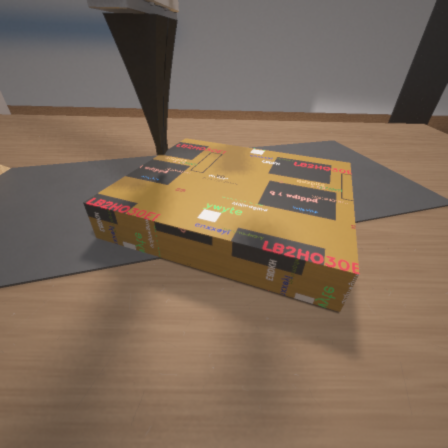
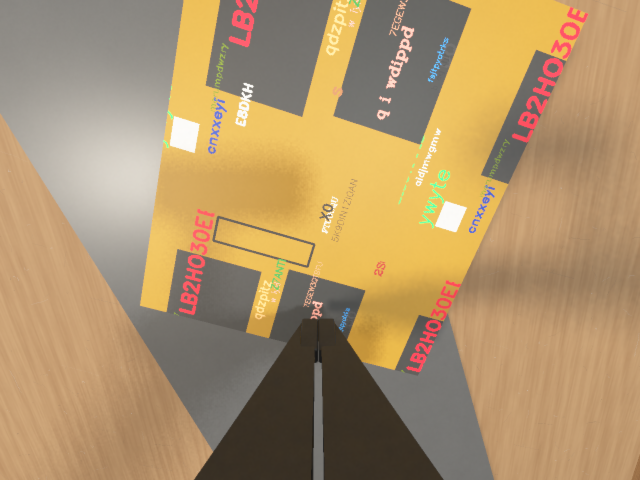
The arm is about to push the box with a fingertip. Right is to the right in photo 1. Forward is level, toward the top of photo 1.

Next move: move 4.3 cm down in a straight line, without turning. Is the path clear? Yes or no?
No
